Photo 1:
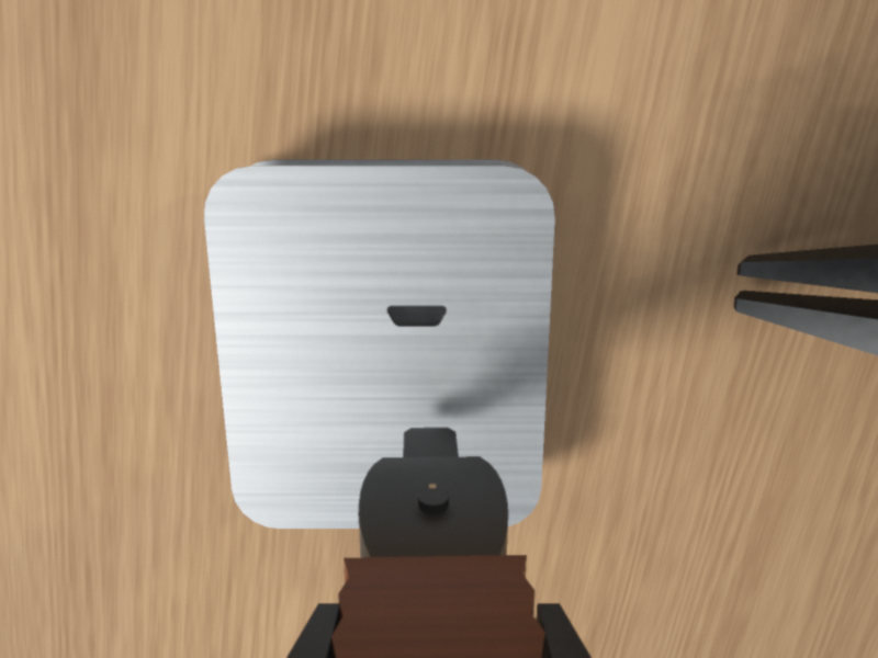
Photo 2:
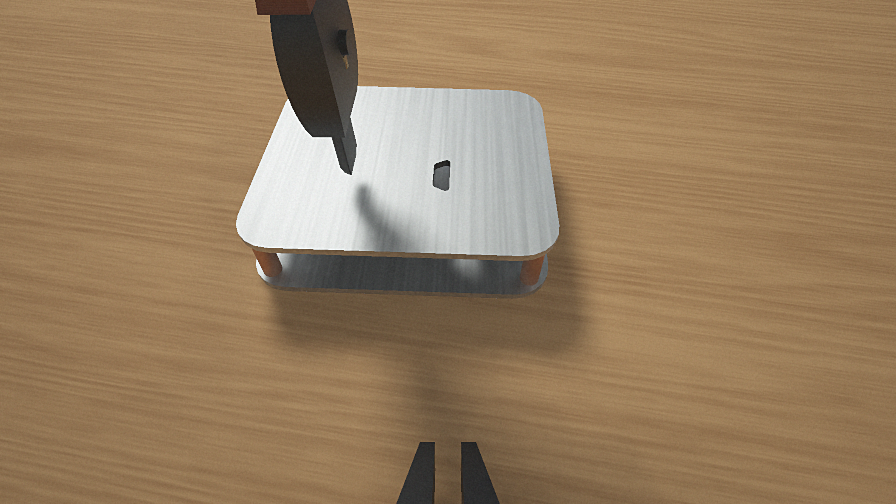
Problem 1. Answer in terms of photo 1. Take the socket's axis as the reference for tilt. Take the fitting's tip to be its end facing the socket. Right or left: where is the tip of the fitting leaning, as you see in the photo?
left
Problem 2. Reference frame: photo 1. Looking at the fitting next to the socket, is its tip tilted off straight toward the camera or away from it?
Its tip is tilted off toward the camera.
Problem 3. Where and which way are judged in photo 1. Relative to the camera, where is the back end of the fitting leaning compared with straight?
Away from the camera
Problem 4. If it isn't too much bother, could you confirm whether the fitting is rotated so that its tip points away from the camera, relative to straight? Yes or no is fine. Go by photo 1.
No
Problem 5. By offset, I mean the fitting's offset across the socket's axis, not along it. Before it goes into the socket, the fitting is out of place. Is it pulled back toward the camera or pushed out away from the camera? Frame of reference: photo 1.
Pushed out
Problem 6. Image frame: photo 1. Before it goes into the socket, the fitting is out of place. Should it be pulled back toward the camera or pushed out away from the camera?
Pulled back
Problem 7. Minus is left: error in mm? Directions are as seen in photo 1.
4.0 mm
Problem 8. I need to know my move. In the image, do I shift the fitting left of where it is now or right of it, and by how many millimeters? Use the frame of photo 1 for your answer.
Left of it, 4.0 mm
